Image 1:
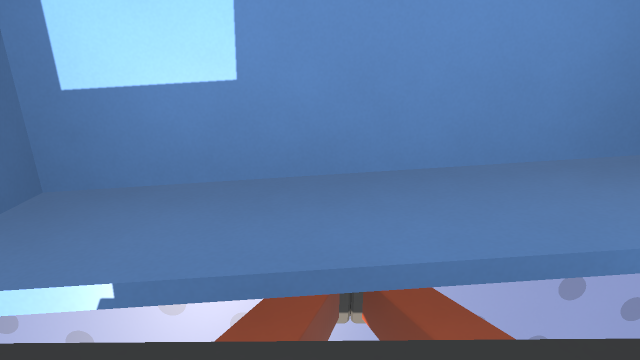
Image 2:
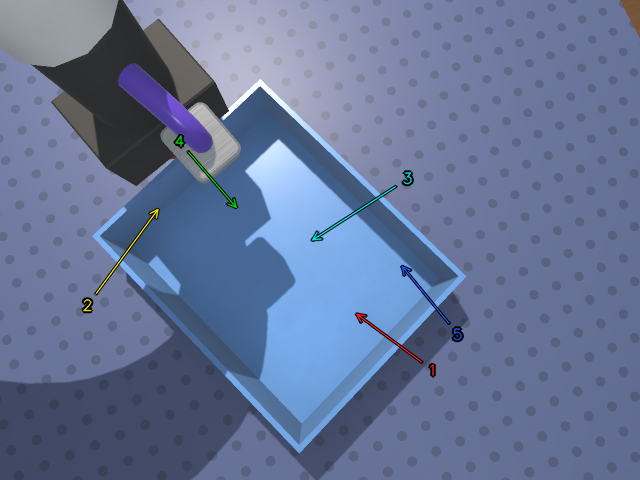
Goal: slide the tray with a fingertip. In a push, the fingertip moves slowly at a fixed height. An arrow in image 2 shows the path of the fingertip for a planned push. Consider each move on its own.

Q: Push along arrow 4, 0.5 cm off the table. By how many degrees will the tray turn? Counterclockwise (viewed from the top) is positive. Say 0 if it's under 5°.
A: 0

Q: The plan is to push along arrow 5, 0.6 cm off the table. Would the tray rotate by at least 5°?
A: Yes.
